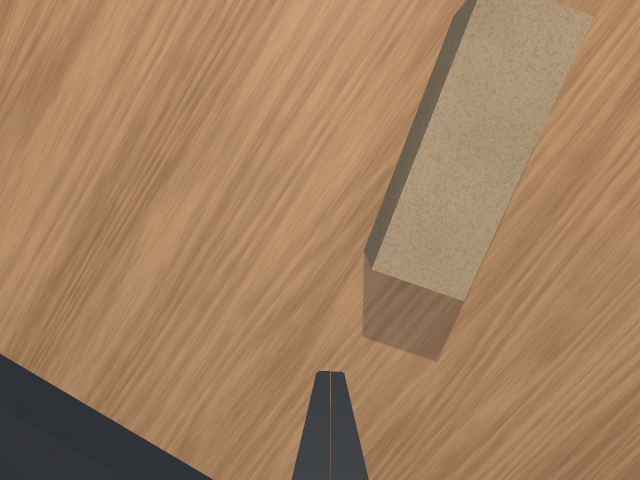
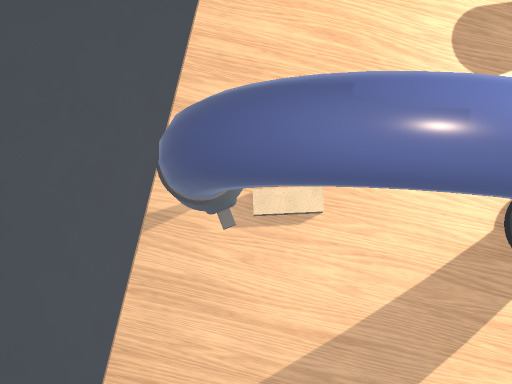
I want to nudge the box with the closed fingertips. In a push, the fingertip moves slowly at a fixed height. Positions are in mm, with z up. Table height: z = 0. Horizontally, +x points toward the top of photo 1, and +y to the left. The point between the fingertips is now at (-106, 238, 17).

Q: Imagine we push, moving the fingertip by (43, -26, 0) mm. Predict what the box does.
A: It slides along with almost no turn.

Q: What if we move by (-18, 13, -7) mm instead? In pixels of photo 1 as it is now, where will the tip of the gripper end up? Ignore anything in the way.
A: (292, 411)
